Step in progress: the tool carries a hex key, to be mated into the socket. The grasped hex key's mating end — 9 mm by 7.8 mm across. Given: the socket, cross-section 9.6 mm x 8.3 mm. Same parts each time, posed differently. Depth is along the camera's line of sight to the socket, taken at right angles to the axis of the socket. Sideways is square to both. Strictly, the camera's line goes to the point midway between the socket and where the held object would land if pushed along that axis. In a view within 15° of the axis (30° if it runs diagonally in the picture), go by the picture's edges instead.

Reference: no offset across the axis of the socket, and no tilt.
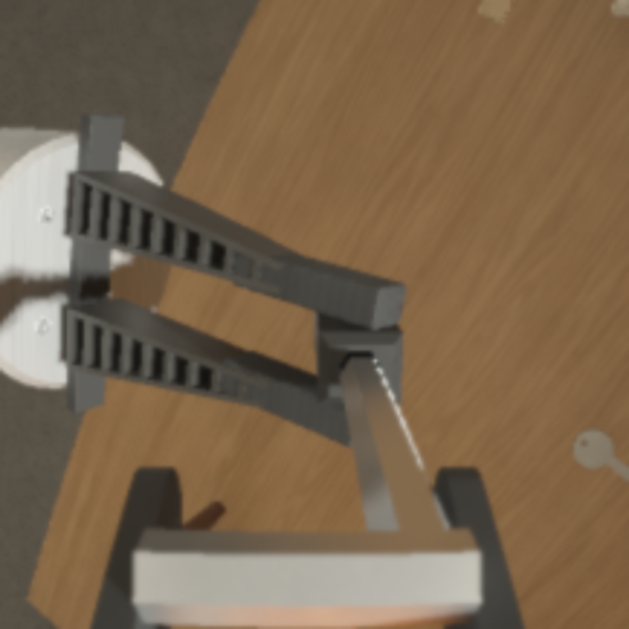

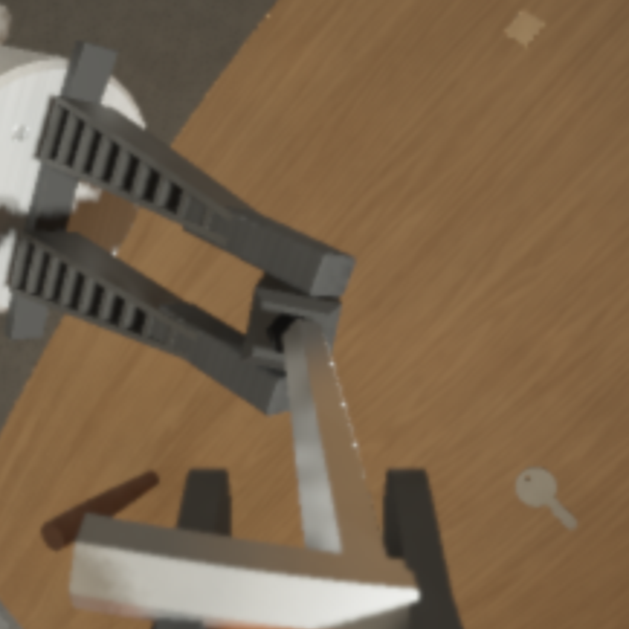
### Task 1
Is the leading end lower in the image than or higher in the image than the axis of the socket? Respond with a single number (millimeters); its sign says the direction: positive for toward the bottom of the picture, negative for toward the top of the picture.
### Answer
0.6
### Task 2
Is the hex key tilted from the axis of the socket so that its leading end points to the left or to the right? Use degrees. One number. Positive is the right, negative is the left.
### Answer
-4.0

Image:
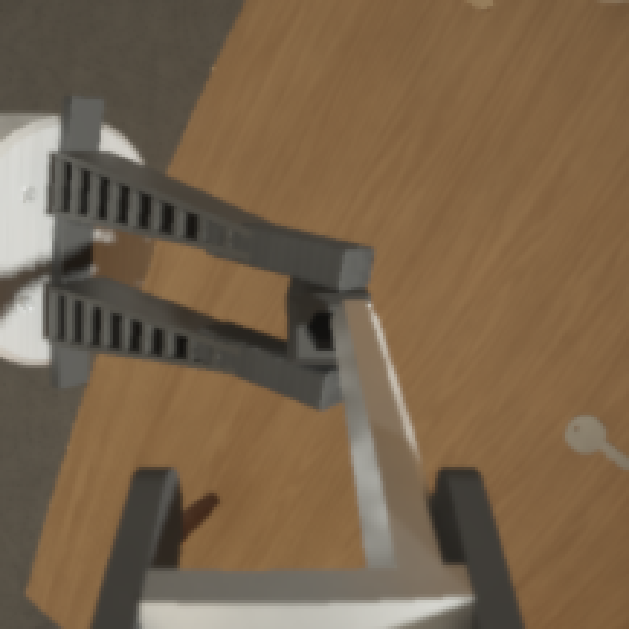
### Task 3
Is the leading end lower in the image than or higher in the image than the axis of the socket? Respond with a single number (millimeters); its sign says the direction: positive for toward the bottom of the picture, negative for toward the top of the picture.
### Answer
-4.4
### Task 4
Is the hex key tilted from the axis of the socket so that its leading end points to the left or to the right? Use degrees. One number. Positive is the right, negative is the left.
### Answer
-1.4

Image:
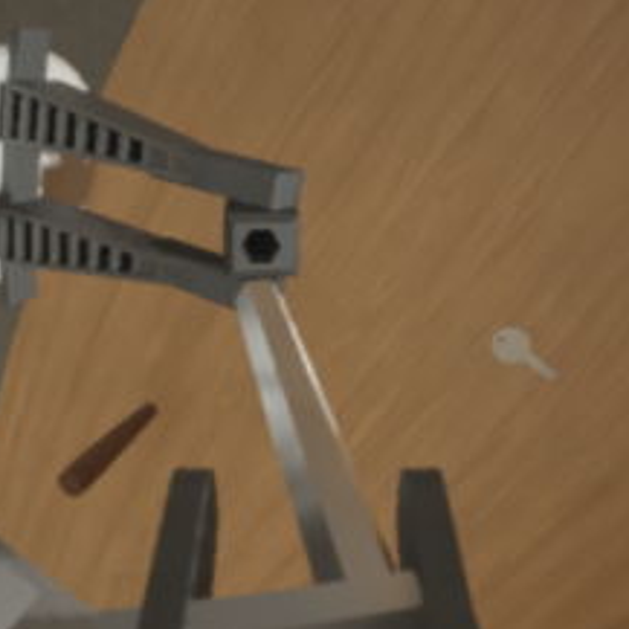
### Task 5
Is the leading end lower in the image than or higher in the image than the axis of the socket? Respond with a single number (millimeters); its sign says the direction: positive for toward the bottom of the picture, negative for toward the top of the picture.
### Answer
4.1
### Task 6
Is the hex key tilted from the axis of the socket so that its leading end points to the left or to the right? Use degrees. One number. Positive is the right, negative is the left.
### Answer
-6.6

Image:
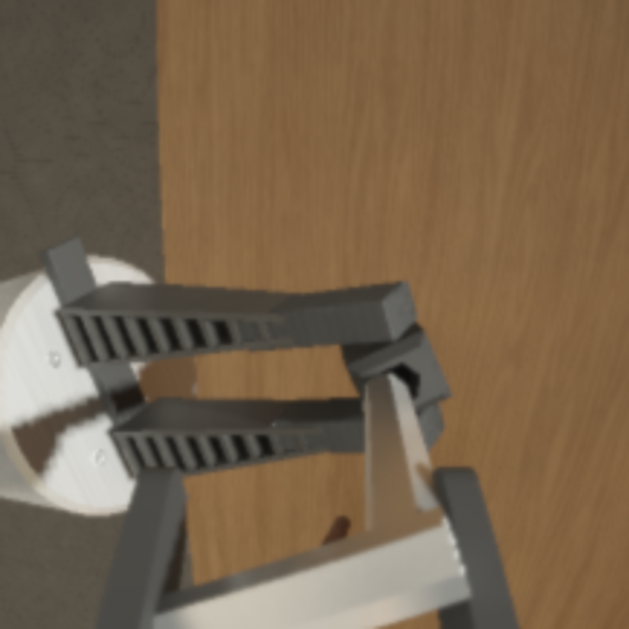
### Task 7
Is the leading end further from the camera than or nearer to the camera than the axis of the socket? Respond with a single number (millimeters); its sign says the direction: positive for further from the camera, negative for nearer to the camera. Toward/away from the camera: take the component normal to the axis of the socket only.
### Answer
0.1
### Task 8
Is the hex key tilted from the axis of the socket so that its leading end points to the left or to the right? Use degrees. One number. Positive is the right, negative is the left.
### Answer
2.7

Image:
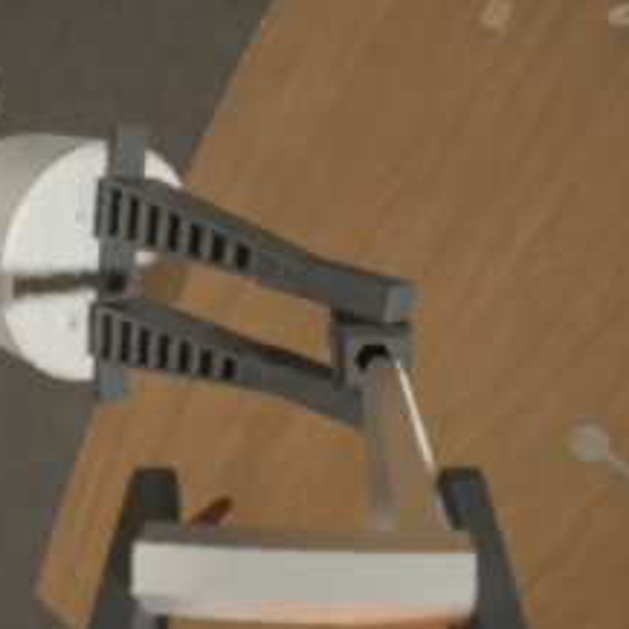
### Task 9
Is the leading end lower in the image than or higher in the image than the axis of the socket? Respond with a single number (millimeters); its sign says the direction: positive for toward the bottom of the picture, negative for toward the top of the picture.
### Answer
-1.4
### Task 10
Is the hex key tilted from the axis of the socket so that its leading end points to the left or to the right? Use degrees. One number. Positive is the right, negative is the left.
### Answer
3.6
